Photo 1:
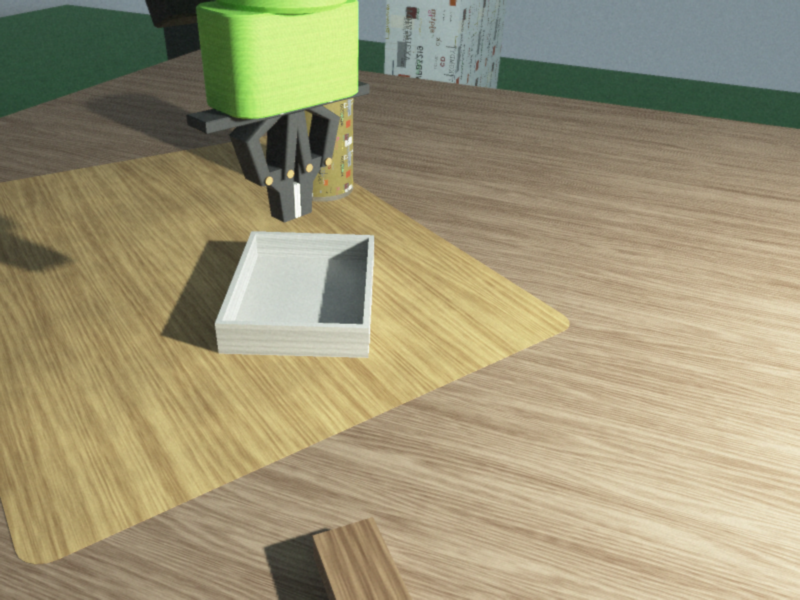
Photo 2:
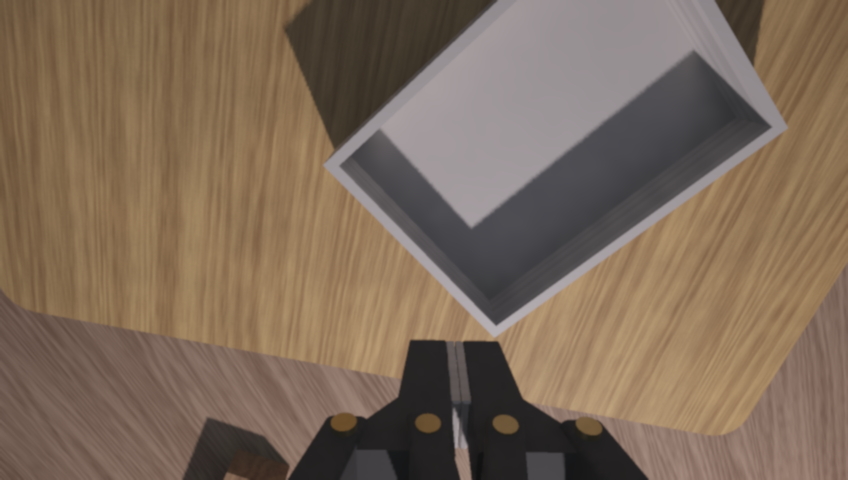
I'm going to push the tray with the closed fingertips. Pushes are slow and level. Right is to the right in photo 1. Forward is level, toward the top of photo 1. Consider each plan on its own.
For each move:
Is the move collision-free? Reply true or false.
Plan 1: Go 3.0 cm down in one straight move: true
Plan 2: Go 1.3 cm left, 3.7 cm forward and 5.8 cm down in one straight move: true
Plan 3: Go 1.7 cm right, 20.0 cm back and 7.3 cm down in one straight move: true
